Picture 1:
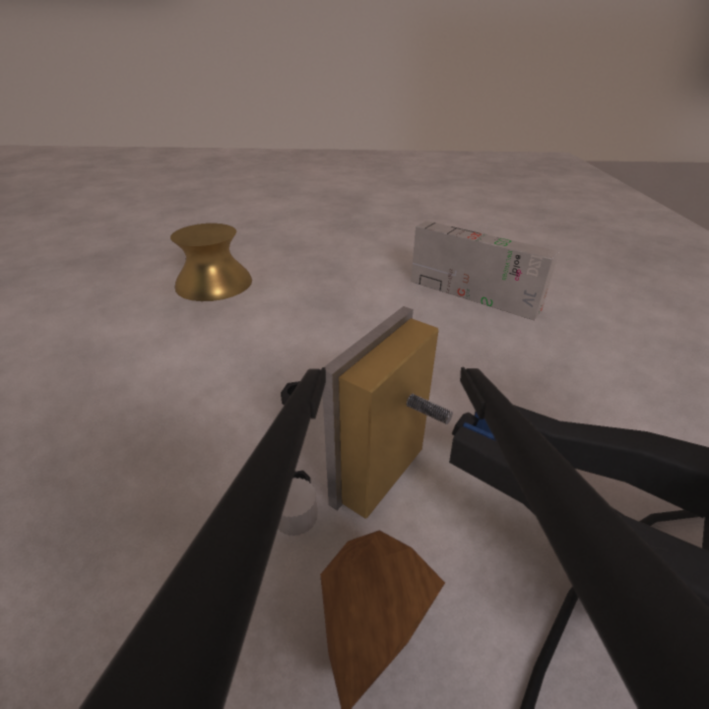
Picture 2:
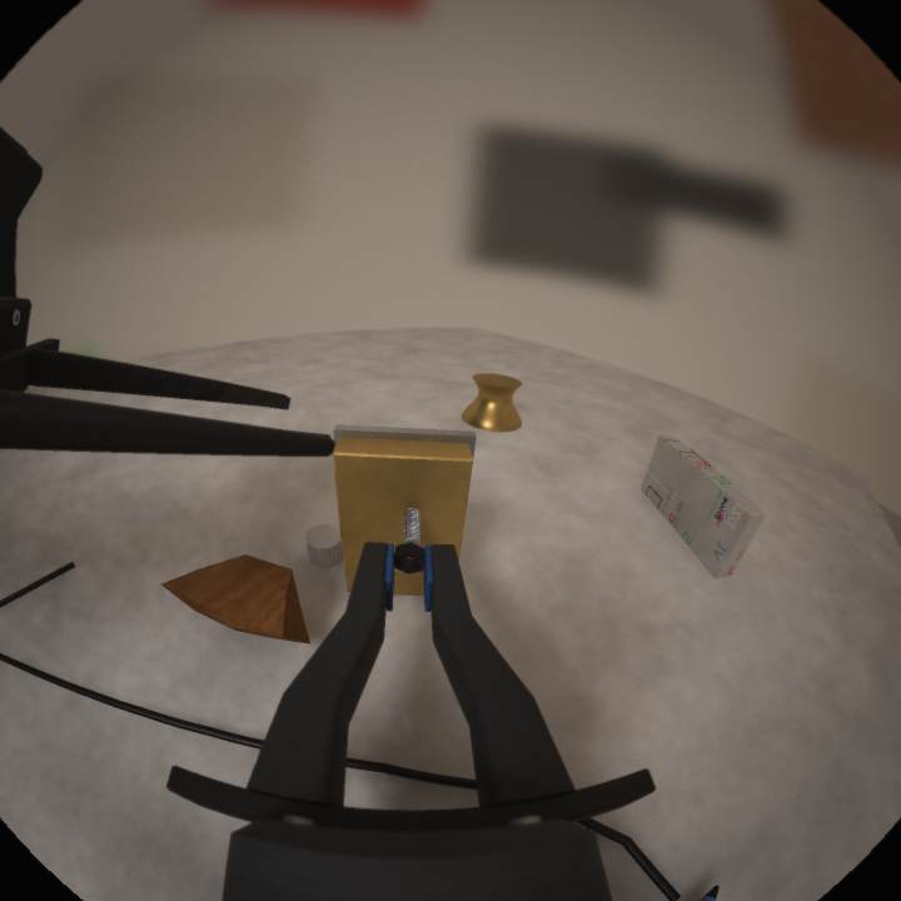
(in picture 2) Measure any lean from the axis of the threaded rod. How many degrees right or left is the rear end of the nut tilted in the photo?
6° left.
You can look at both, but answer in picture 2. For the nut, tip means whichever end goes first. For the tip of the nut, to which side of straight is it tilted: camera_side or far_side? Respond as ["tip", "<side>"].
["tip", "camera_side"]
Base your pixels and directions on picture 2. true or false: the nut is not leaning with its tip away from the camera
true
